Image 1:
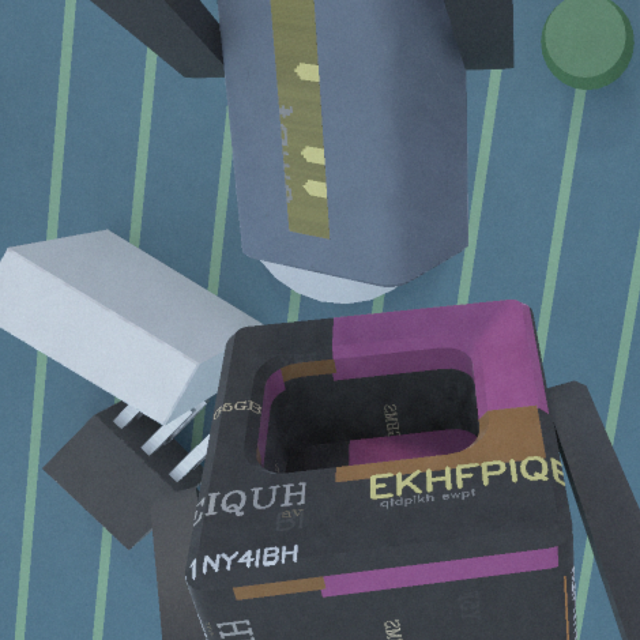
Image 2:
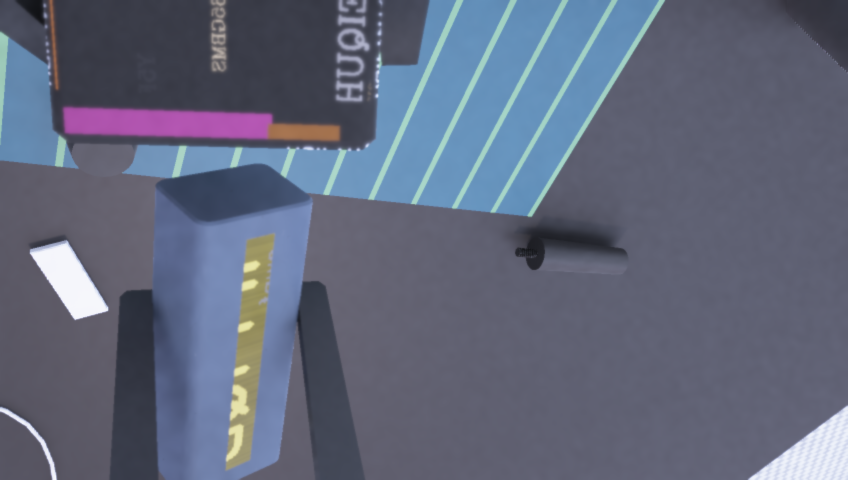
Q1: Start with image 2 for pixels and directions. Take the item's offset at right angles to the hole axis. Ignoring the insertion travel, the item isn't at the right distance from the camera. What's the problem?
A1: It's too far from the camera.
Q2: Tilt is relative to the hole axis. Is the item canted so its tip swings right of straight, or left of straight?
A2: Right
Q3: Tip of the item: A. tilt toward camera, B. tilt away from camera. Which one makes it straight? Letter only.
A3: B
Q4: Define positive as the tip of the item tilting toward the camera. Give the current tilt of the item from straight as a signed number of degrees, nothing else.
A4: 12.7
